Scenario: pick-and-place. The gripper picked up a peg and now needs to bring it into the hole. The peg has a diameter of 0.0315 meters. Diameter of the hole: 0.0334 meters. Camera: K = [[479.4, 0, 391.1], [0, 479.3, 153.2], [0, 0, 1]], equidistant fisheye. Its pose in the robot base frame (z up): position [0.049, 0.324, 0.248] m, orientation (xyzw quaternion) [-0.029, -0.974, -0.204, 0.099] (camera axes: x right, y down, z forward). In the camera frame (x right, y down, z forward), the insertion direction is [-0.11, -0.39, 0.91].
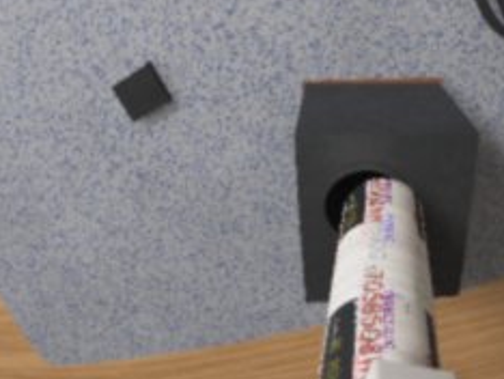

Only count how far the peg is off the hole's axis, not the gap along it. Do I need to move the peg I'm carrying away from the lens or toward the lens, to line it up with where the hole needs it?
I need to move it toward the lens.
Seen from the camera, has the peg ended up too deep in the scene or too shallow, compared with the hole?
Too deep
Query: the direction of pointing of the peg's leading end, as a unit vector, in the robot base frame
[-0.20, 0.01, -0.98]
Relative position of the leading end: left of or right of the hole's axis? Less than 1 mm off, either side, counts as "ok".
right
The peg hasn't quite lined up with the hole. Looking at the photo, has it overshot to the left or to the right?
It has overshot to the right.
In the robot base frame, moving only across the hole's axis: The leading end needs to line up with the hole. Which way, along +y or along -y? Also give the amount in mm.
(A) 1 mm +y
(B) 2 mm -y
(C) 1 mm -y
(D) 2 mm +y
B
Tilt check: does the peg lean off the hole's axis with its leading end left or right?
right
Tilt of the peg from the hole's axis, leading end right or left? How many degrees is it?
6° right
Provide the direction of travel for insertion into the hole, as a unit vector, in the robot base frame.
[-0.09, 0.00, -1.00]
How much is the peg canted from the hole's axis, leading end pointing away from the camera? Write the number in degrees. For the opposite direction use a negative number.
1
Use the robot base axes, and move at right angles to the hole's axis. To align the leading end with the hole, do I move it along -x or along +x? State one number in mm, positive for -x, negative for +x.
-7
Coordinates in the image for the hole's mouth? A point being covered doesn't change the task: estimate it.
(365,207)
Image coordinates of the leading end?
(383,213)
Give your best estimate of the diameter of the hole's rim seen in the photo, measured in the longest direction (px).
82
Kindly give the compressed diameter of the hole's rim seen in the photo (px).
70
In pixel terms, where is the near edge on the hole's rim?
(358,170)
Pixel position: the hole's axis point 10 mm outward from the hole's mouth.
(366,219)
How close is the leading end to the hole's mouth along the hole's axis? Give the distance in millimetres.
3 mm
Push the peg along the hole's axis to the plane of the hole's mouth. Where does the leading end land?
(382,210)
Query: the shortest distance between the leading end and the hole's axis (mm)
7
